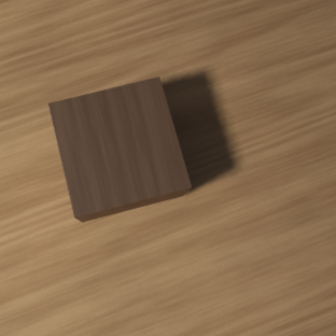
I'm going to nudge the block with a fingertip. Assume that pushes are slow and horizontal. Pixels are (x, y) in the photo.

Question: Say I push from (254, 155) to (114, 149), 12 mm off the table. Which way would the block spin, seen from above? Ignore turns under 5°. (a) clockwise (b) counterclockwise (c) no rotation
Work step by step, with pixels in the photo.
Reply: In the photo, it goes mostly left.
The center of mass is at (119, 152).
The push's line passes through the center of mass.
Pushing left, through the center of mass, slides it with almost no turn.
Answer: c
